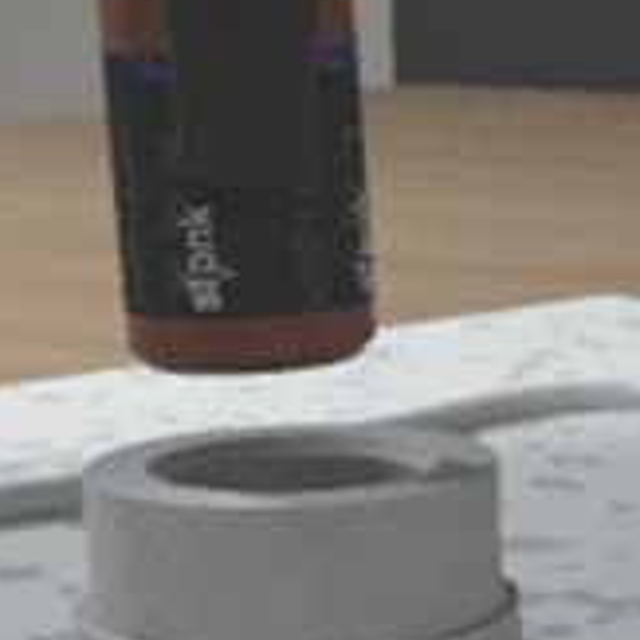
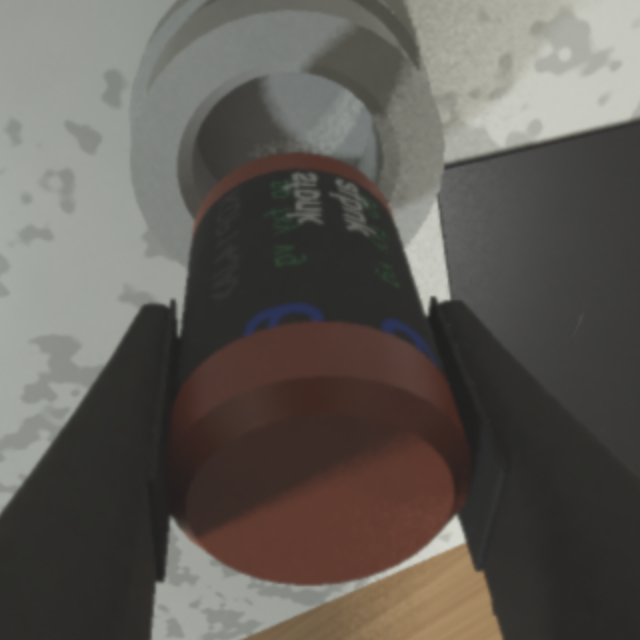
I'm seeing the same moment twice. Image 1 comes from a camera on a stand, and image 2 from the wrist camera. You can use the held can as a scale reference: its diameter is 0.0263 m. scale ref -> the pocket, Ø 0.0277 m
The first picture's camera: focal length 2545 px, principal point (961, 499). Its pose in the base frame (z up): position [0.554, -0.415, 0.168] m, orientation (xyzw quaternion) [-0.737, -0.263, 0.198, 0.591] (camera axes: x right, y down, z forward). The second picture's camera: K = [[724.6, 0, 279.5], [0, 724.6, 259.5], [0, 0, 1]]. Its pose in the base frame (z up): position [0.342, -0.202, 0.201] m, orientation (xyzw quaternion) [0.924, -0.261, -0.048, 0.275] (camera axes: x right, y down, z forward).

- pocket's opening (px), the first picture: (295, 462)
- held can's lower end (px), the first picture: (255, 359)
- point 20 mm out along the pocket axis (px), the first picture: (287, 284)
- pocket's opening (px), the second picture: (288, 171)
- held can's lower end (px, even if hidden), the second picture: (293, 236)
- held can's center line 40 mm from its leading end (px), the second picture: (318, 485)
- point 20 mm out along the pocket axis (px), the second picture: (299, 244)
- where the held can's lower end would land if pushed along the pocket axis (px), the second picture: (287, 195)
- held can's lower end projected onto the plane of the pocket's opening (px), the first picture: (259, 463)
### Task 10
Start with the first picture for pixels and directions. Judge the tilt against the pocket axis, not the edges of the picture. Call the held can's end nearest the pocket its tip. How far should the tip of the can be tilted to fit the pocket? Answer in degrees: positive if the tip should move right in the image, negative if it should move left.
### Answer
-2°
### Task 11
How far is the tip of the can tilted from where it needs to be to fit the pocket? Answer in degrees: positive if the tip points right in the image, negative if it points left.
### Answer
+2°
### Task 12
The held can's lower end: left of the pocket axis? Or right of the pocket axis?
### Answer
left
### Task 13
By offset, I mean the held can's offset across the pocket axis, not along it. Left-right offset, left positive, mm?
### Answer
4 mm
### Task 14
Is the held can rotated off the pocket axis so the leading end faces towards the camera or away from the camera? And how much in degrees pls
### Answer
towards, 1 degree
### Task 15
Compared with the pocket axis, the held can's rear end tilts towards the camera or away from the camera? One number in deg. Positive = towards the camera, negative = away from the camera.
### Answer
-1
